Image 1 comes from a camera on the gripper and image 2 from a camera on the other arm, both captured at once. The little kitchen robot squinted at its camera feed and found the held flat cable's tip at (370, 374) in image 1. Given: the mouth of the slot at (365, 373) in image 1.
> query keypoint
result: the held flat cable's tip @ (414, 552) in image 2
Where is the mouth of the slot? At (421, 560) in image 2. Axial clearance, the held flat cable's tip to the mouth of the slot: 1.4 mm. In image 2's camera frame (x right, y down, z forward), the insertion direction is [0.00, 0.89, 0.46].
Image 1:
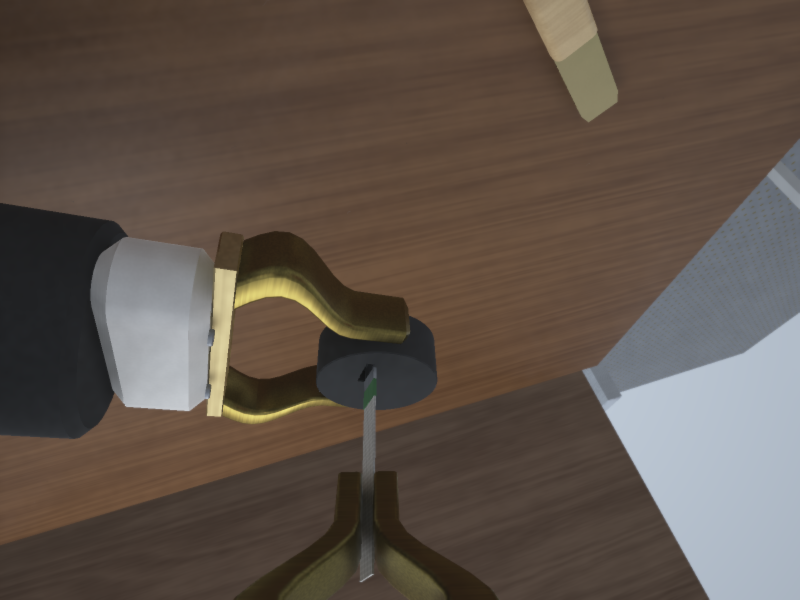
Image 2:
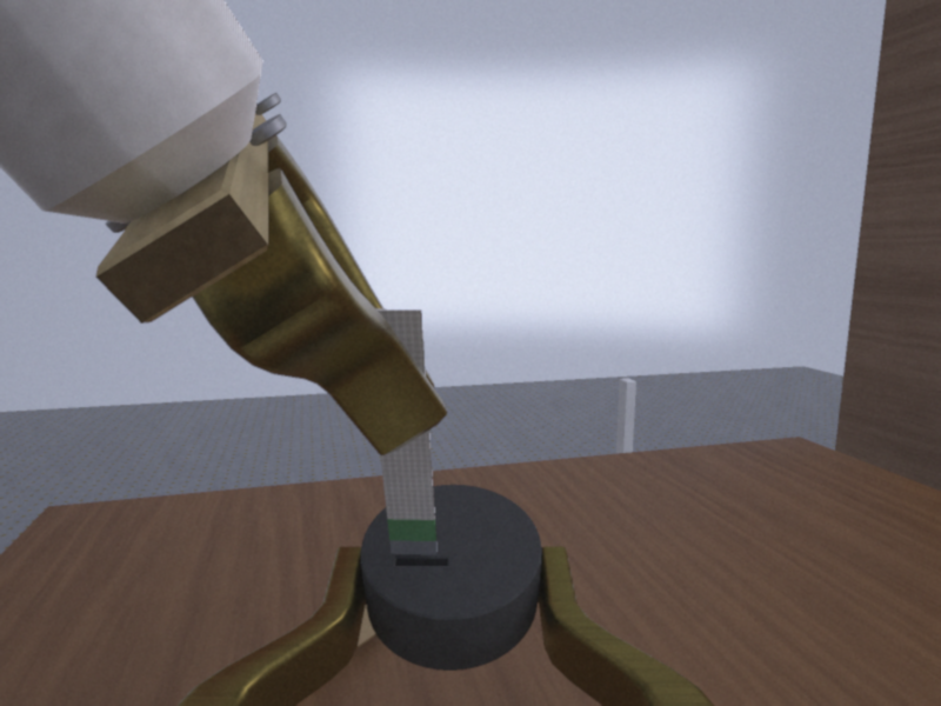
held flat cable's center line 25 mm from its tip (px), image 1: (368, 449)
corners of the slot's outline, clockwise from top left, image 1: (366, 364), (373, 365), (364, 381), (358, 380)
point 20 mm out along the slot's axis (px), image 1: (365, 431)
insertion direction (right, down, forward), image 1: [-0.03, -0.80, 0.61]
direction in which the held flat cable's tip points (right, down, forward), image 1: [-0.02, -0.78, 0.62]
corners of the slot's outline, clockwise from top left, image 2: (396, 557), (447, 557), (447, 564), (395, 564)
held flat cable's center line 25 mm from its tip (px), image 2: (406, 462)
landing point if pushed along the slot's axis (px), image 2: (414, 557)
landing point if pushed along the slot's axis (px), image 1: (370, 371)

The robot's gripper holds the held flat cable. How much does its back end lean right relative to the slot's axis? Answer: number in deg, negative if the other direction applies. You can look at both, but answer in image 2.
-1

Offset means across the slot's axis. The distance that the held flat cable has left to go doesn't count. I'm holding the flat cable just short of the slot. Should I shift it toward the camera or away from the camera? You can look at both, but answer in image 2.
I should shift it toward the camera.

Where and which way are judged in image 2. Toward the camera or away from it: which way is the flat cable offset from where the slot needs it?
Away

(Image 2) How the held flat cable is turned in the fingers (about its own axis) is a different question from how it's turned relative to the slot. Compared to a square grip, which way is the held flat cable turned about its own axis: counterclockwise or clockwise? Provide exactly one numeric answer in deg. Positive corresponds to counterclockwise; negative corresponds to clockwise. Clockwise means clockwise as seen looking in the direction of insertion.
-19

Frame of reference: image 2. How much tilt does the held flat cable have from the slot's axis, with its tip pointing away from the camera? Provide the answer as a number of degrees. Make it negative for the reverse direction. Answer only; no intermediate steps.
+1

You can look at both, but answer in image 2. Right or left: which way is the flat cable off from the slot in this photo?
It's off to the left.
